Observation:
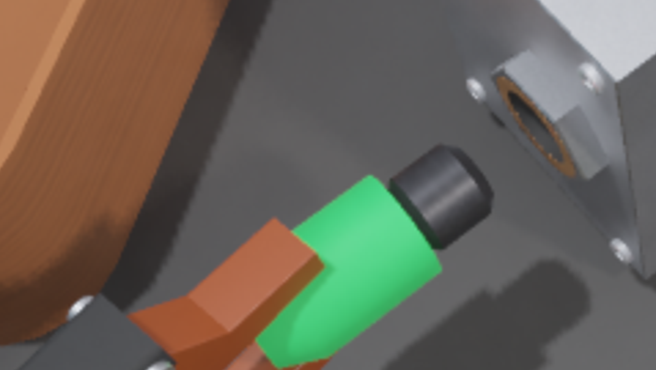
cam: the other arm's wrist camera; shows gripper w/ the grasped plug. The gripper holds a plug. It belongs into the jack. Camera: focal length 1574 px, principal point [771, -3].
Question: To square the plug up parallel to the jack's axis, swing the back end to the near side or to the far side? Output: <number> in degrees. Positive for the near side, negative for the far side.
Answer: 0
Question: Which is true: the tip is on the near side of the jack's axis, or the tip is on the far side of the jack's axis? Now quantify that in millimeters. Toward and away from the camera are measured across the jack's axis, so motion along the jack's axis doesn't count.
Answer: Can't tell exactly from this view: probably between 3 mm to the near side and 7 mm to the far side. I'd look again from closer, or from another side.
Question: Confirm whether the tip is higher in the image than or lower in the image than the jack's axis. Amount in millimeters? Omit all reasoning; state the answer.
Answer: 0 mm
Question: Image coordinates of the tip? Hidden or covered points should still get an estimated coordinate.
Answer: [475, 171]
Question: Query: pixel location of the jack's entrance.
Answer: [535, 127]
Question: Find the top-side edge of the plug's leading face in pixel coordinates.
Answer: [456, 146]
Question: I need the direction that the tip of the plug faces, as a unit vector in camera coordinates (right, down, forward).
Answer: [0.74, -0.56, 0.36]
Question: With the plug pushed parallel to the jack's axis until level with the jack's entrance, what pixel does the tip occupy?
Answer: [535, 126]
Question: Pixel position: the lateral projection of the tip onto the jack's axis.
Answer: [475, 172]
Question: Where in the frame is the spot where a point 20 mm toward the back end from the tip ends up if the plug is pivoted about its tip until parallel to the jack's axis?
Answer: [374, 246]
